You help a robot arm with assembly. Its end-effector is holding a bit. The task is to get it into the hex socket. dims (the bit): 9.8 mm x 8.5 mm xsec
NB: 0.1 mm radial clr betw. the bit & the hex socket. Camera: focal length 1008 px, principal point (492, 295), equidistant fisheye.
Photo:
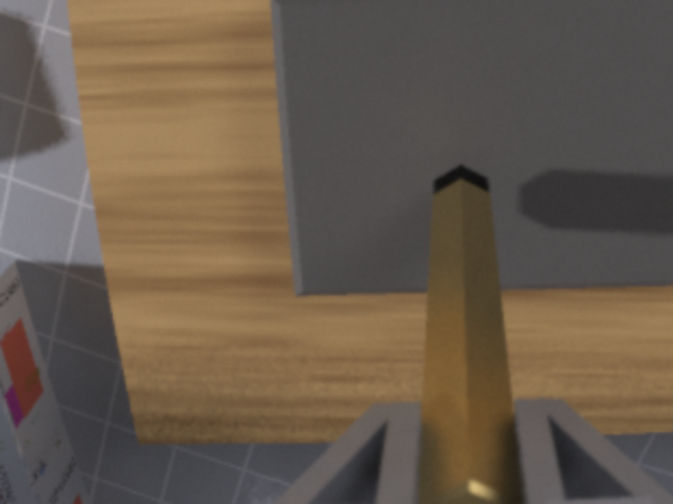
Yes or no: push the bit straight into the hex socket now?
Yes. It's lined up and straight, so slide it straight in.

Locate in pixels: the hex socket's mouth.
(461, 195)

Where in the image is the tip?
(461, 208)

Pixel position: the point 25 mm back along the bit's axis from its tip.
(463, 276)

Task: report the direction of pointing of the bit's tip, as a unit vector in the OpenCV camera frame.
[-0.04, -0.42, 0.91]

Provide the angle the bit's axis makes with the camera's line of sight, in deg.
20

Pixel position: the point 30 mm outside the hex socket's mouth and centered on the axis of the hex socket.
(463, 272)

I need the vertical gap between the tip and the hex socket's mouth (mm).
6.2

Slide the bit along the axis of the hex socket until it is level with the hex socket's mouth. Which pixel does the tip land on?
(461, 195)

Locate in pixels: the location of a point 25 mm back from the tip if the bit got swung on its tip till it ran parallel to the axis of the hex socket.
(463, 276)

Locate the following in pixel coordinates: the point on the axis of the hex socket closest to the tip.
(462, 208)
